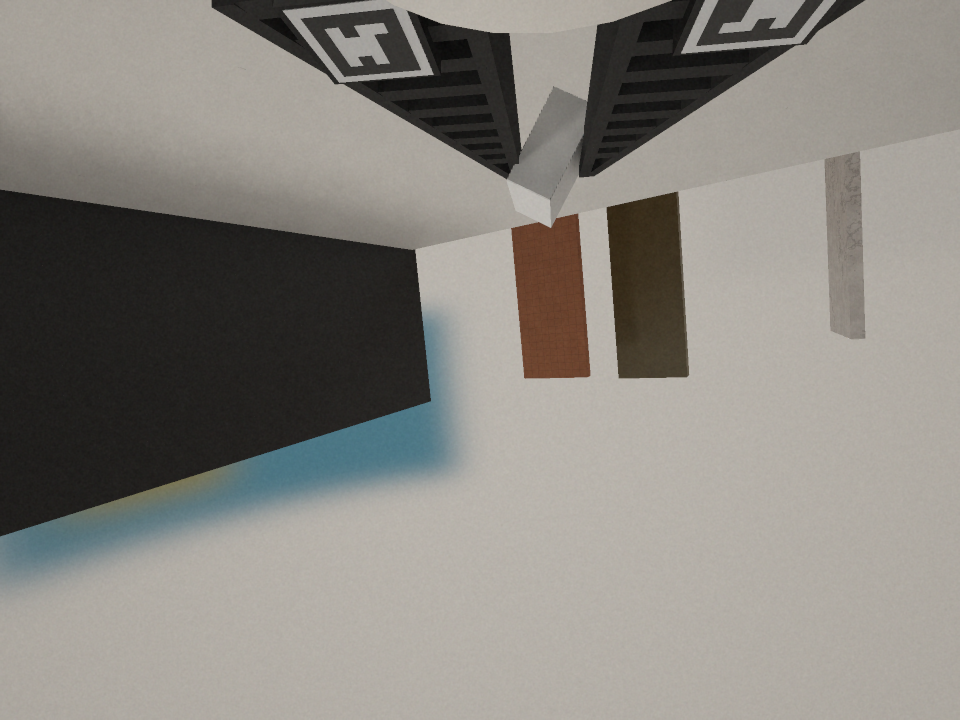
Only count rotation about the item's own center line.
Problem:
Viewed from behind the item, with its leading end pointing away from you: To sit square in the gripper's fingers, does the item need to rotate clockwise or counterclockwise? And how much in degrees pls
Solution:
counterclockwise, 27 degrees
